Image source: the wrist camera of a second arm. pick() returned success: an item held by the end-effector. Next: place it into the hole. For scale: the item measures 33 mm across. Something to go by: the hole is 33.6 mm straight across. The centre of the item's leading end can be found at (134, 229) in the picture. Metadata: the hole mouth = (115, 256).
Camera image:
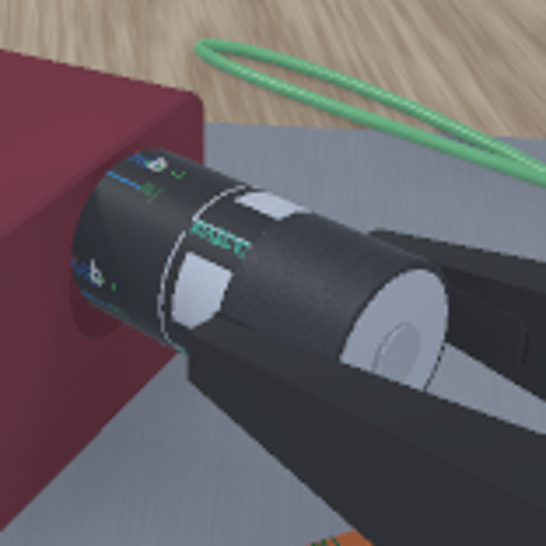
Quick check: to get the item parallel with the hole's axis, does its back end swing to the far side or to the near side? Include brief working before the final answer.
If it were straight, the item would be seen about 64° from end-on
It's seen about 51° from end-on
Its back end leans 64 - 51 = 13° to the near side, so its leading end points to the far side
Answer: Far side

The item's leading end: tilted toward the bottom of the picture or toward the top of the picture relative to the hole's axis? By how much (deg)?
Up, 8°

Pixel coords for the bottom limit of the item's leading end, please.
(102, 308)

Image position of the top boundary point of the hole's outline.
(139, 174)

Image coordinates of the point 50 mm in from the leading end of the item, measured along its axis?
(340, 329)

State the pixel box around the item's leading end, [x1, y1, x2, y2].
[70, 148, 193, 309]

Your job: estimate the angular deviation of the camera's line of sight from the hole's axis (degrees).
64°

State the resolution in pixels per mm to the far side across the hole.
2.3

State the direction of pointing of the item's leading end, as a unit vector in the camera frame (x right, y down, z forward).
[-0.68, -0.31, 0.67]

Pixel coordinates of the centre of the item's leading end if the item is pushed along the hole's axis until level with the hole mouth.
(114, 224)

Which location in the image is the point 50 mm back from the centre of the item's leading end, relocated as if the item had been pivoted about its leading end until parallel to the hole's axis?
(381, 299)
